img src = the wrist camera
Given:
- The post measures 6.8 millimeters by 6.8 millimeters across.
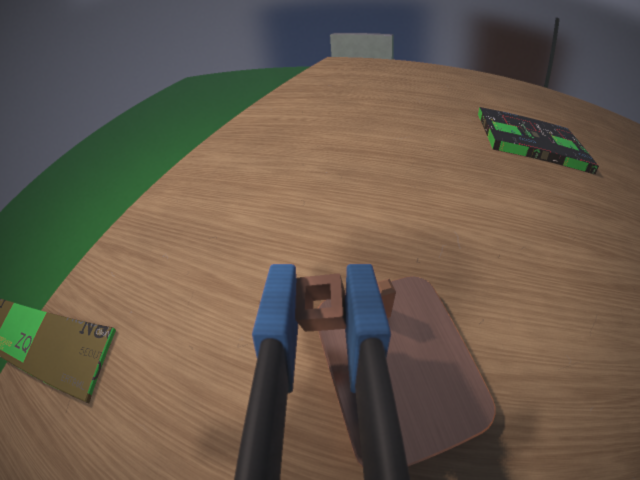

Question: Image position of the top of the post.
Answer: (384, 285)

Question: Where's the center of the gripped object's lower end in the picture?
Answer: (324, 310)

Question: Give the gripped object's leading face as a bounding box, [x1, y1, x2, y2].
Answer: [304, 289, 347, 332]

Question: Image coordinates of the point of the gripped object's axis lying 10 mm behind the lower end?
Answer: (319, 299)

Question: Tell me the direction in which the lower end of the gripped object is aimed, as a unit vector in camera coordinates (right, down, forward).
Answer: [0.19, 0.56, 0.81]

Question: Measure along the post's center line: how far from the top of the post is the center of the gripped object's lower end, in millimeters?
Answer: 2.1 mm

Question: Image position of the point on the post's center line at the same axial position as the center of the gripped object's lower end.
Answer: (385, 281)

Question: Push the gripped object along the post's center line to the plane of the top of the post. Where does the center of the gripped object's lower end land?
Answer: (325, 313)

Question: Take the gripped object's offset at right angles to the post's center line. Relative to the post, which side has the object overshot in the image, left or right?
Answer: Left

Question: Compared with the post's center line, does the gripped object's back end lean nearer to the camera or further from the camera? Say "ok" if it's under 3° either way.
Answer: nearer

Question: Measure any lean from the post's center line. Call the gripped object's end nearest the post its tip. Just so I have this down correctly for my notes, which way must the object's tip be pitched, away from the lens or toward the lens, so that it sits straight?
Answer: Toward

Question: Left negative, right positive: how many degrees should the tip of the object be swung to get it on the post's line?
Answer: -6°

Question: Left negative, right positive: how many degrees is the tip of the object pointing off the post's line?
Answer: 6°

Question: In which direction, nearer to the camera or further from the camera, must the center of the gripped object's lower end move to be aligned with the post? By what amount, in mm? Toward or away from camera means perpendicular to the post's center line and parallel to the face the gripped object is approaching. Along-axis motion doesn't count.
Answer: 13.3 mm further

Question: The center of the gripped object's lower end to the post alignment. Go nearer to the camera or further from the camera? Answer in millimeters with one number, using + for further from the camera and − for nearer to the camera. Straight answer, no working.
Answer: 13.3

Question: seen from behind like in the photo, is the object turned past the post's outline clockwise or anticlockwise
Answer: clockwise

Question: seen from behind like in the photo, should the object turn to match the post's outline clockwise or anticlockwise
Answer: anticlockwise

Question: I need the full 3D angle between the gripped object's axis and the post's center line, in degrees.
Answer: 12
